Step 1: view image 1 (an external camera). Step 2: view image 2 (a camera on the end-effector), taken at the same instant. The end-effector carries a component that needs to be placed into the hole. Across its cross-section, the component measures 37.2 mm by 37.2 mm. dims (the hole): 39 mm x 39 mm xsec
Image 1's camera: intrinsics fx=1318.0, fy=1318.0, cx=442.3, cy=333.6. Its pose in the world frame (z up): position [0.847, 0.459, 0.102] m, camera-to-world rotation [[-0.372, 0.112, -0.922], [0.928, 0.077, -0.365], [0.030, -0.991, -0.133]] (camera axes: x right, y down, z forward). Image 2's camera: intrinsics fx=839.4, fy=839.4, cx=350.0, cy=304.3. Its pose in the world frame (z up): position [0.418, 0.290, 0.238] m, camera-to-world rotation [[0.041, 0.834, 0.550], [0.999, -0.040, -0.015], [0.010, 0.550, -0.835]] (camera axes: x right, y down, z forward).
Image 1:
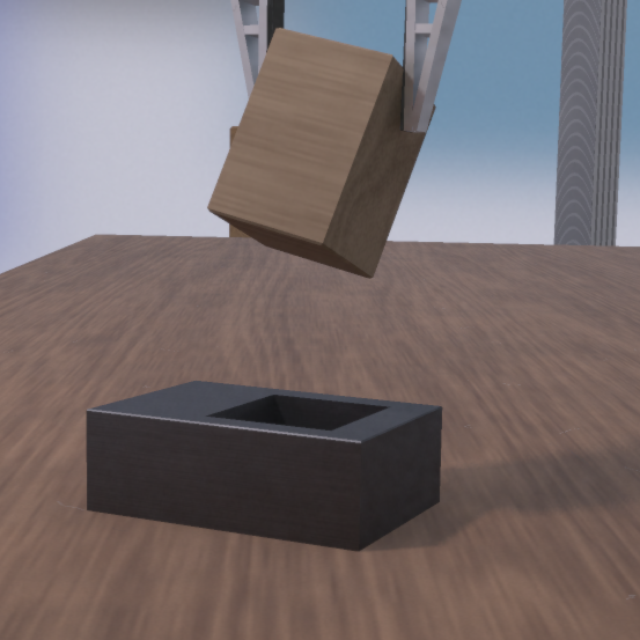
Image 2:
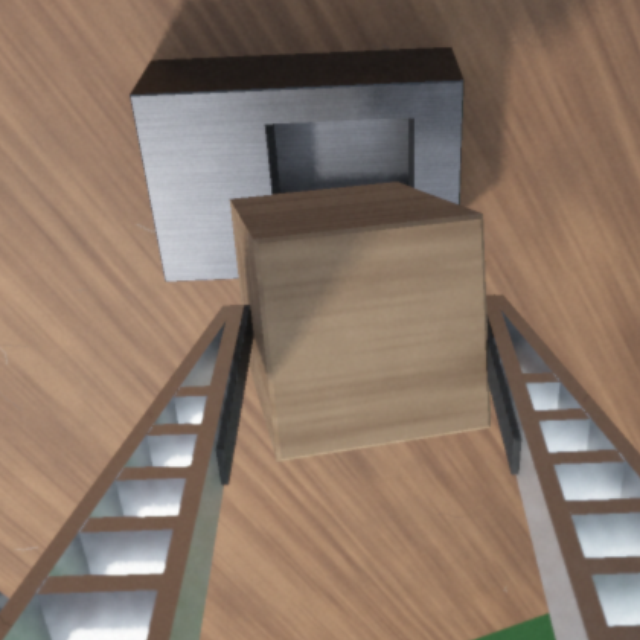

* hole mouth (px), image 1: (300, 411)
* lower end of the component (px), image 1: (291, 246)
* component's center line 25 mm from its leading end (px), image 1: (322, 164)
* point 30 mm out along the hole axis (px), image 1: (302, 307)
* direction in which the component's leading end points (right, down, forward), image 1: [-0.34, 0.94, -0.10]
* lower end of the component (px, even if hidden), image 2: (321, 272)
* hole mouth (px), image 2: (342, 189)
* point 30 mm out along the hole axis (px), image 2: (343, 242)
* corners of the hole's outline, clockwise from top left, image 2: (264, 124), (414, 117), (414, 248), (277, 254)
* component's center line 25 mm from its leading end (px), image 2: (343, 297)
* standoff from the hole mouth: 46.9 mm
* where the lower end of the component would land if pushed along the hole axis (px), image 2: (324, 183)
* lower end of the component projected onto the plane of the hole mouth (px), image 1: (289, 408)

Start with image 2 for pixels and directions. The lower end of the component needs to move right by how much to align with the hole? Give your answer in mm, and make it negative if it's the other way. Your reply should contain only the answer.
4.9

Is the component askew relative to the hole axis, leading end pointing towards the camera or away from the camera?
away

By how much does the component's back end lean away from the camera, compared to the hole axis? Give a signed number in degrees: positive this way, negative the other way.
-20

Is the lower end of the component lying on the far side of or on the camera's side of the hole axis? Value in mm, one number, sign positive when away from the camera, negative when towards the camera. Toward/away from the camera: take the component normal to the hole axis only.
-1.7

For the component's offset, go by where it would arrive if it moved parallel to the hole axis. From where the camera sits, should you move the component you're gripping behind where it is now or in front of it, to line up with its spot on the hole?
Behind

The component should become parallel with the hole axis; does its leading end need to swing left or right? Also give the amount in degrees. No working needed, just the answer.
right, 11°

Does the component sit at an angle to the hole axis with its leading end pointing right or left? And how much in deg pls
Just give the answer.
left, 11°
